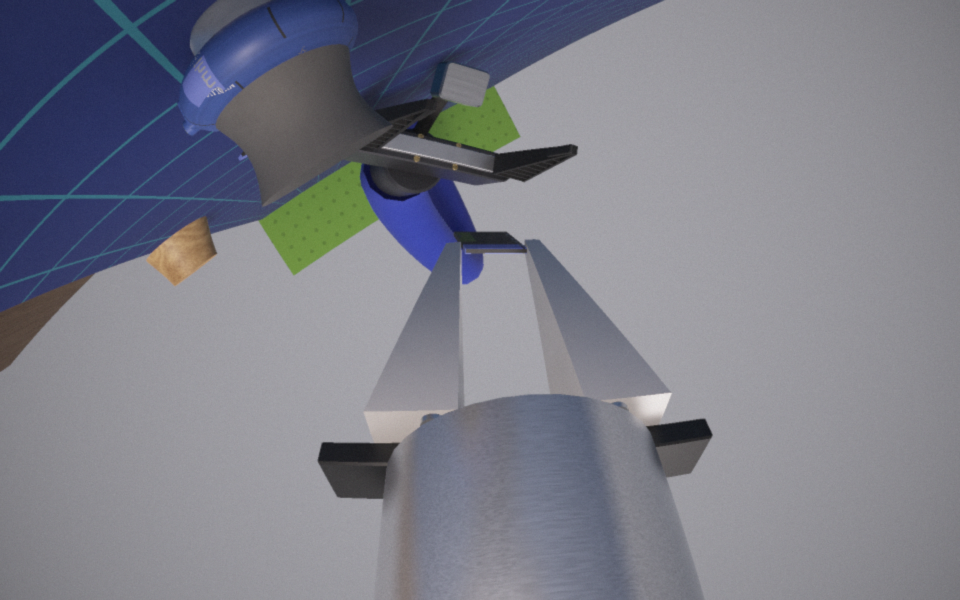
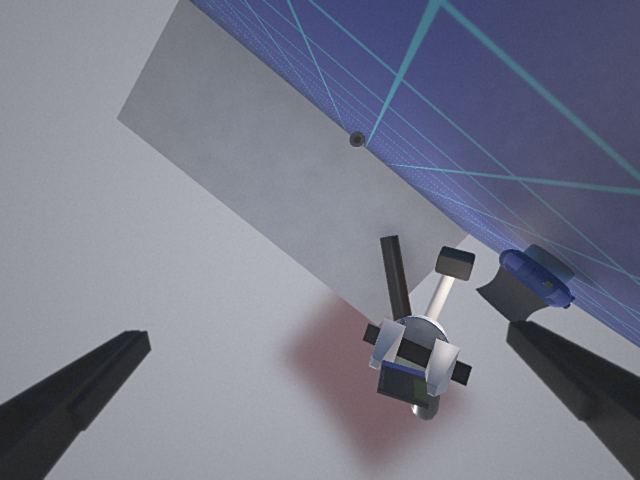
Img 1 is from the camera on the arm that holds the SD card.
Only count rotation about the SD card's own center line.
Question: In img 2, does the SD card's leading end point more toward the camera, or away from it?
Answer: toward

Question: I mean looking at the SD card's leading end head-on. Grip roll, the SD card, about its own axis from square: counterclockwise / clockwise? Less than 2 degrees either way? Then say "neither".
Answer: counterclockwise
